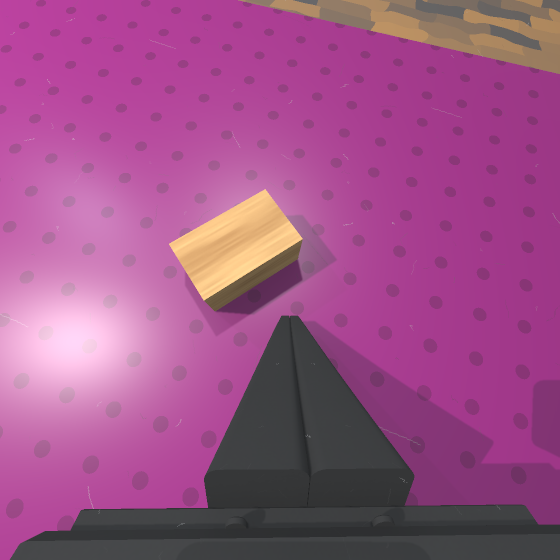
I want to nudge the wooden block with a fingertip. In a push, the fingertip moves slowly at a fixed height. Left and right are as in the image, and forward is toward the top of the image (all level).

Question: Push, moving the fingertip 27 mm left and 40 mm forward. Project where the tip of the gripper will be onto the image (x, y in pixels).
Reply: (240, 257)

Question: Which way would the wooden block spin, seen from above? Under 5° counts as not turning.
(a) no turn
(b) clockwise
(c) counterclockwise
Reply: a

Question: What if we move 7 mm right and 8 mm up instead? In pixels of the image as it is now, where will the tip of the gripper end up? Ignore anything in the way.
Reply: (304, 325)

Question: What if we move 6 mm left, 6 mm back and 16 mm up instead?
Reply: (279, 334)

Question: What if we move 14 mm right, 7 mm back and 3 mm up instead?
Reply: (316, 340)

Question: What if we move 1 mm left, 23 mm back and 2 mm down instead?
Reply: (287, 372)
